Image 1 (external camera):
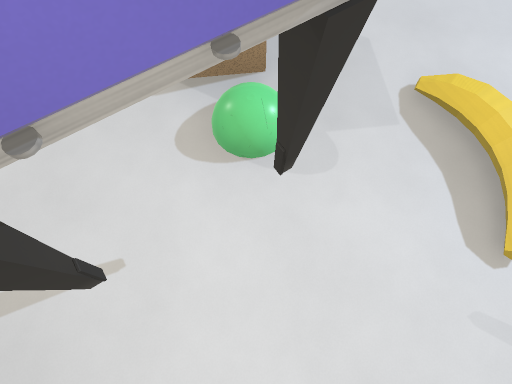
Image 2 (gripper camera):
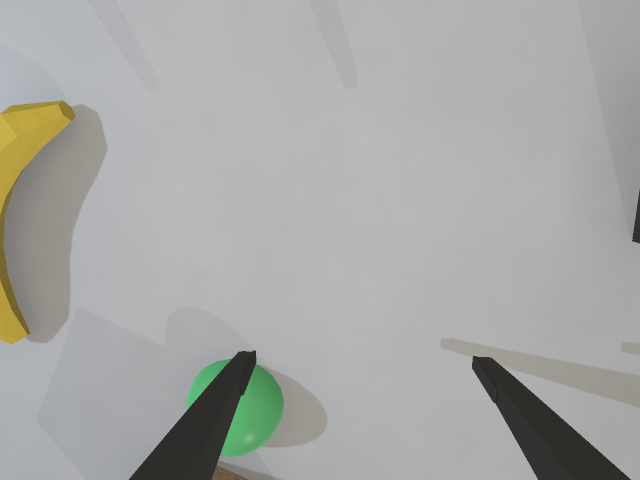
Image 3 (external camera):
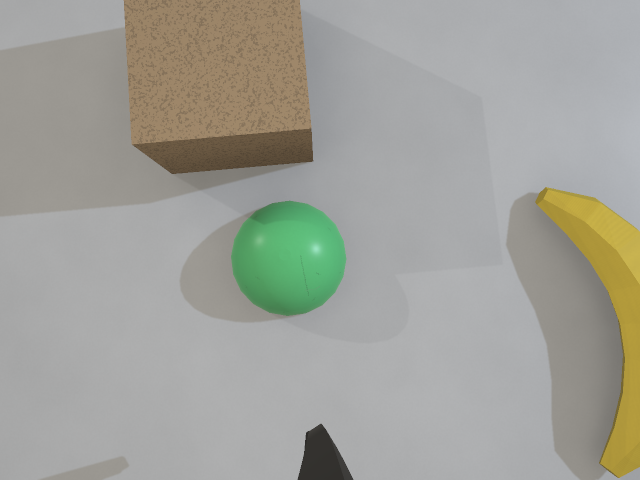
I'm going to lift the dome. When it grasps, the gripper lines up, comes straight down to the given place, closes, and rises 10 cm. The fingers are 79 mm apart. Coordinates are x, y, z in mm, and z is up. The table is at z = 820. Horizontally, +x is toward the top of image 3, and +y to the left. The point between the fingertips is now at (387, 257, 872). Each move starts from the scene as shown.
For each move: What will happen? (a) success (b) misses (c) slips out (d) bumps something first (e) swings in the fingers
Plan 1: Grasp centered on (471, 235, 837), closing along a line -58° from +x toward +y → c
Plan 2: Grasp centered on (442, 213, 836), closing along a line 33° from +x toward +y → d
